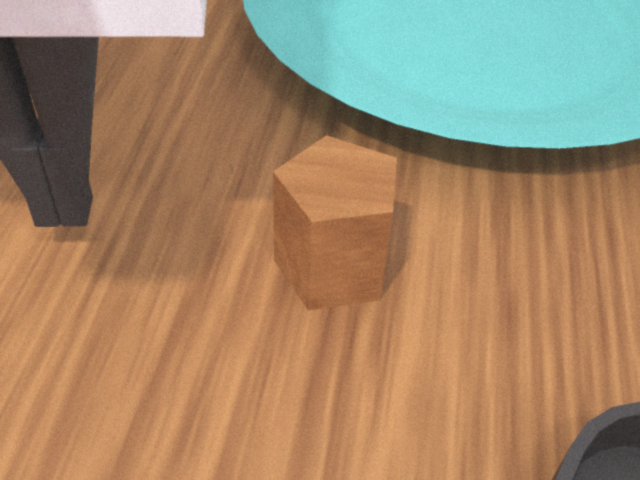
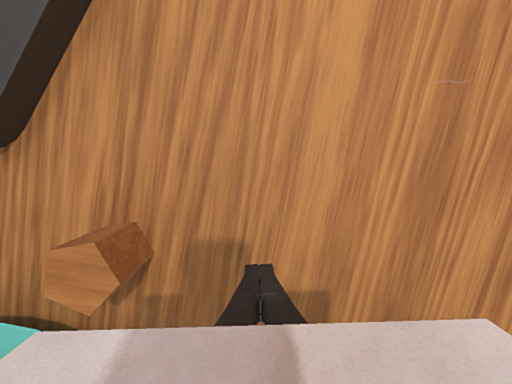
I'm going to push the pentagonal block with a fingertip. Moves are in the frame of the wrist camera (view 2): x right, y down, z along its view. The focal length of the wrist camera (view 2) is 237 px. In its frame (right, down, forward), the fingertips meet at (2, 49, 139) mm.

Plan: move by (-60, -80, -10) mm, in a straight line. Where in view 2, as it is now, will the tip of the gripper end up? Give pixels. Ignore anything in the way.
(149, 135)

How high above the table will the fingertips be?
13 mm

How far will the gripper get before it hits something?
All the way

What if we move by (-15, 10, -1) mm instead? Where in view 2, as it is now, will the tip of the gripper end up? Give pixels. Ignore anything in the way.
(233, 293)

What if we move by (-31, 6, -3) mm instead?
(205, 287)

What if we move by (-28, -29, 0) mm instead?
(211, 225)

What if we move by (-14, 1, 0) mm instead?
(234, 277)
